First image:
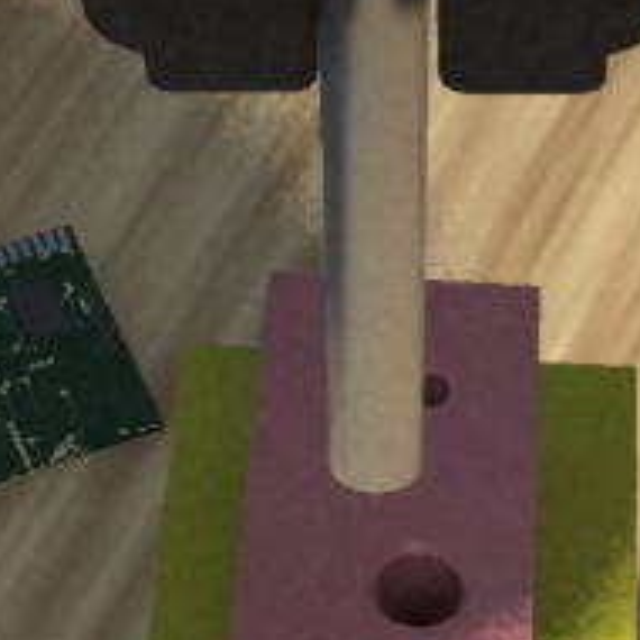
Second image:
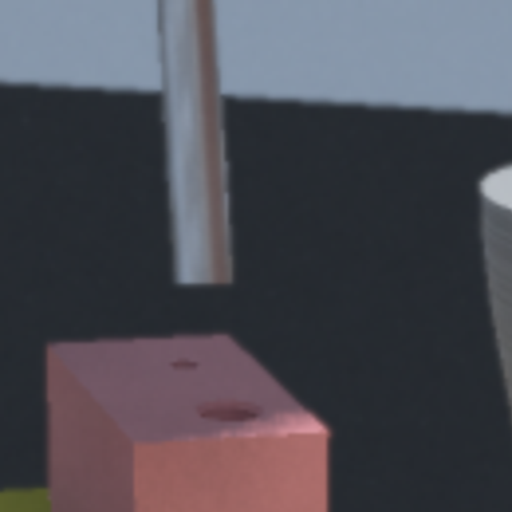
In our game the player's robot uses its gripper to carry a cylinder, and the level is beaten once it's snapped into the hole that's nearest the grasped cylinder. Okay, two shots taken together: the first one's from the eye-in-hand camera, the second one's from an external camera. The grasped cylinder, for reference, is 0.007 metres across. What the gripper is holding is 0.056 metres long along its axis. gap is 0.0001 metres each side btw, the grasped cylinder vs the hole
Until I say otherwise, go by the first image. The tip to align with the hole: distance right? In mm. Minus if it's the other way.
3.2

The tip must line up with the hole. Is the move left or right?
right

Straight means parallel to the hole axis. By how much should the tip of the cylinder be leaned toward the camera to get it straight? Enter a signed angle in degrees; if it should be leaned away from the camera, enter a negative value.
-14°

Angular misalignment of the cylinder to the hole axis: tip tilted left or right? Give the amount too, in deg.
1 degree left

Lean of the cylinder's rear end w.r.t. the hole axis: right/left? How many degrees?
1 degree right
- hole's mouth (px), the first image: (419,584)
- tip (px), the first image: (375,462)
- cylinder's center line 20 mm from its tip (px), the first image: (374,229)
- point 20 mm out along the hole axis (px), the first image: (418,433)
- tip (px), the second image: (204,283)
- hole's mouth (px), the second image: (229,410)
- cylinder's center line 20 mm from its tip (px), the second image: (193,115)
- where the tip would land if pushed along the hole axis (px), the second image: (204,412)
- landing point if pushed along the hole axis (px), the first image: (379,583)
